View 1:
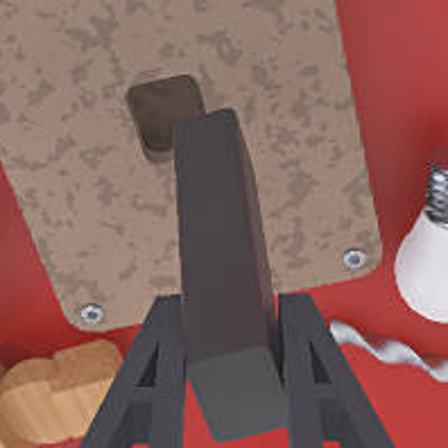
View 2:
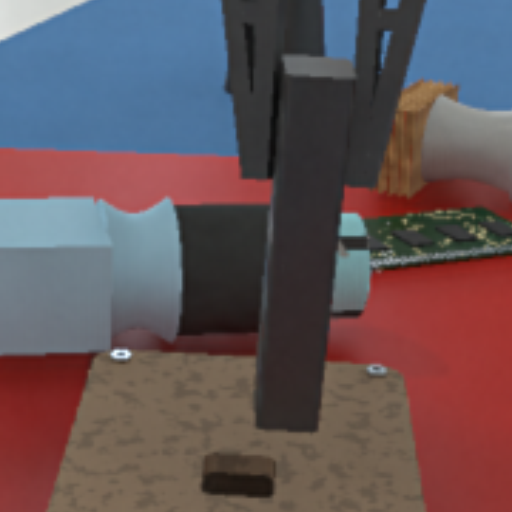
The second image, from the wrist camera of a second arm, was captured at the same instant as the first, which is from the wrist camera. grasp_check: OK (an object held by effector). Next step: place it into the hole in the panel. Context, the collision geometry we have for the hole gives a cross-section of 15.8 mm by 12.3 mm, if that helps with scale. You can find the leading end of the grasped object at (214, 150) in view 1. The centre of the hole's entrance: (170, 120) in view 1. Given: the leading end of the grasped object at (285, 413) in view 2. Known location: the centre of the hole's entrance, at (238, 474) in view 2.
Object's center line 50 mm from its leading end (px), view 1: (236, 356)
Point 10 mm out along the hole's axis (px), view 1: (170, 151)
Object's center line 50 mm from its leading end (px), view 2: (314, 113)
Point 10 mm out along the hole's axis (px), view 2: (242, 421)
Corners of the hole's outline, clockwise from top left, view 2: (204, 452), (275, 456), (274, 498), (199, 494)
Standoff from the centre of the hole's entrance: 12.1 mm
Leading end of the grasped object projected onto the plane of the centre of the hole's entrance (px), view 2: (280, 478)
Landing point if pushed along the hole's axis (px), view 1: (211, 113)
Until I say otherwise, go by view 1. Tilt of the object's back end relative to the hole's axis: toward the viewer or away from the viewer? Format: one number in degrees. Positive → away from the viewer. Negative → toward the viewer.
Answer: 0
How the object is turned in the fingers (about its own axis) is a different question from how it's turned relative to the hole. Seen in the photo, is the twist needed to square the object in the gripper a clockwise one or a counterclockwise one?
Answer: It's a clockwise twist.
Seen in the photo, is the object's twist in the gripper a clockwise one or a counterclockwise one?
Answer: It's a counterclockwise twist.
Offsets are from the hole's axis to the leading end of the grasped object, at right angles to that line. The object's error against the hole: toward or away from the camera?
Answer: Toward
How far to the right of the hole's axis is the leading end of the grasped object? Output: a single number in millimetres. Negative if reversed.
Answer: 7.0
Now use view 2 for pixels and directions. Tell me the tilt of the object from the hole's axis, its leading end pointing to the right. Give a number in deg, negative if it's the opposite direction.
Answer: -1
